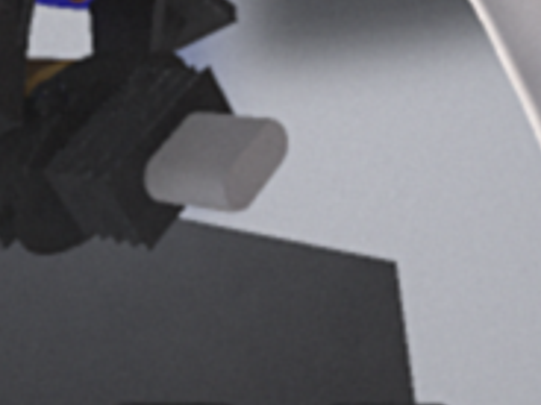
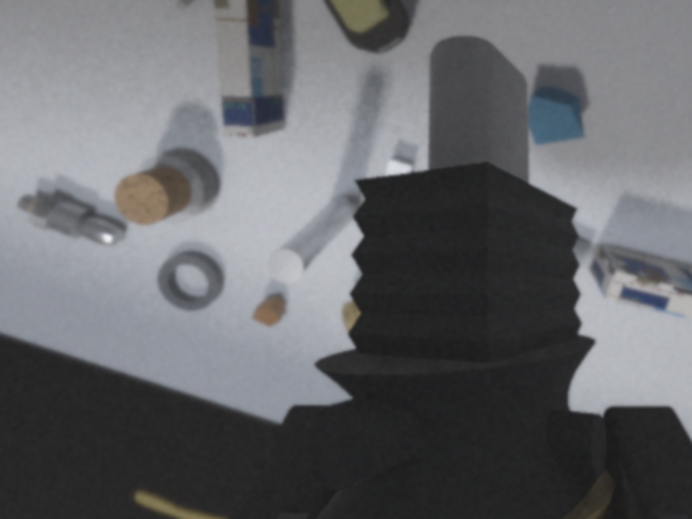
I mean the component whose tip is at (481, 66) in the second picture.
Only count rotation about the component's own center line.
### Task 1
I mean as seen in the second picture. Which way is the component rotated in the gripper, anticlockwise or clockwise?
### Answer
anticlockwise
